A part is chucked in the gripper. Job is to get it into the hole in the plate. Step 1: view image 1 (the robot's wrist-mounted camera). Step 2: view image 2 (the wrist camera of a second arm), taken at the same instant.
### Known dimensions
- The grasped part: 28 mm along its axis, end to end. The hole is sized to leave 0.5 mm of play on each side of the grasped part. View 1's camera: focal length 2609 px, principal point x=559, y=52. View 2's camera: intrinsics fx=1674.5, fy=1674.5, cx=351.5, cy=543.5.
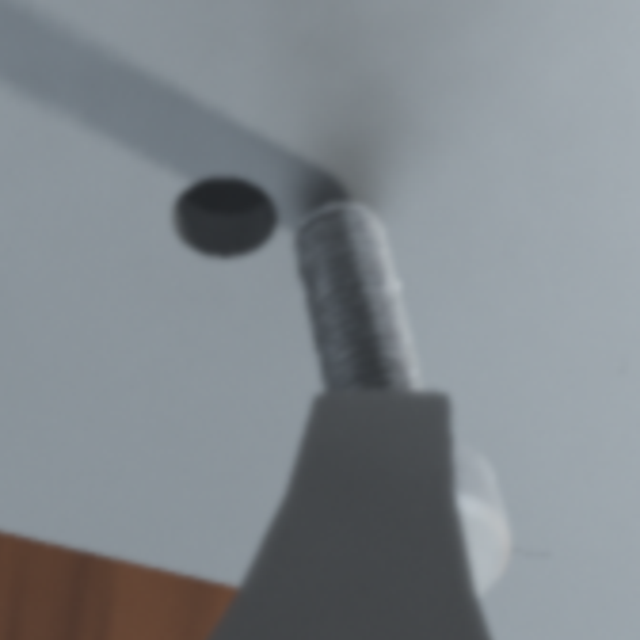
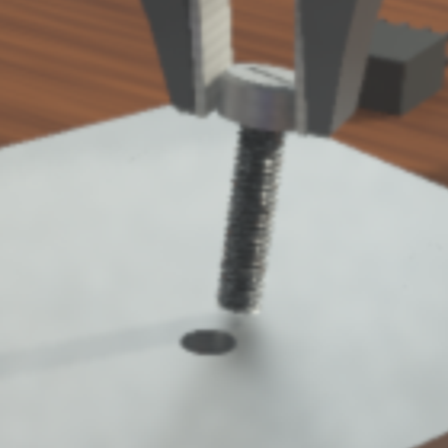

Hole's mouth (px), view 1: x=224, y=217
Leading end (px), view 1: x=337, y=234
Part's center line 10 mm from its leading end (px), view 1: x=362, y=342
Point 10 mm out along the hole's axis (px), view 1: x=219, y=320
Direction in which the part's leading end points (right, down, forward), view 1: [-0.22, -0.62, 0.75]
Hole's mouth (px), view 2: x=208, y=342
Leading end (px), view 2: x=238, y=306
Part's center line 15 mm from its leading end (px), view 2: x=254, y=187
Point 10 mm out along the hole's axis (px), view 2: x=209, y=265
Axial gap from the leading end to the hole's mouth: 1.7 mm
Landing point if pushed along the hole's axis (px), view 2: x=237, y=318
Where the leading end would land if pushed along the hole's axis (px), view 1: x=337, y=217
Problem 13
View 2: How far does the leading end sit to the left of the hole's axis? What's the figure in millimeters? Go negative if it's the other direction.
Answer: -3.5
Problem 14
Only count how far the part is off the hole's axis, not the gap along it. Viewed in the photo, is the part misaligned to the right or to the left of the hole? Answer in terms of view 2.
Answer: Right
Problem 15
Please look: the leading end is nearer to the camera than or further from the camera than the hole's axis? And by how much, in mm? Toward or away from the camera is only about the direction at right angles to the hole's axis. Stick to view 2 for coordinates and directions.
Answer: 6.5 mm further
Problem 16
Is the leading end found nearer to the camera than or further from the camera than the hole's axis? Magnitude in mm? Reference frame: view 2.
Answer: 6.5 mm further
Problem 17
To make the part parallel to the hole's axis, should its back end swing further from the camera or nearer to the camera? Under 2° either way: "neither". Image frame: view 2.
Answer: Nearer
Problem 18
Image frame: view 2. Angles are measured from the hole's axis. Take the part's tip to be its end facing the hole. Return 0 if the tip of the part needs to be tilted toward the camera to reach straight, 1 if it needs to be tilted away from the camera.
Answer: 1
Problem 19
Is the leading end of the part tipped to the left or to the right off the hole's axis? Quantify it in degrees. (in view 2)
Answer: 6° left
